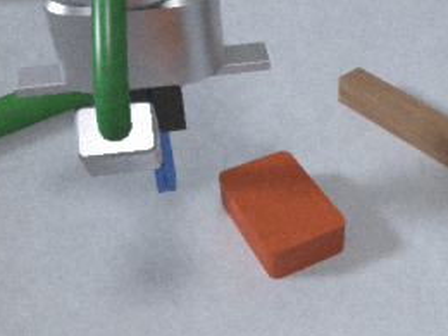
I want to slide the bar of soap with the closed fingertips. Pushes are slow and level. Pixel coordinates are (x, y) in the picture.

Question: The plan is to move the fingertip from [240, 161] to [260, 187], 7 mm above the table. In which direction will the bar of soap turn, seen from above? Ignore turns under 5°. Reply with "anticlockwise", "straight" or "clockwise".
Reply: straight
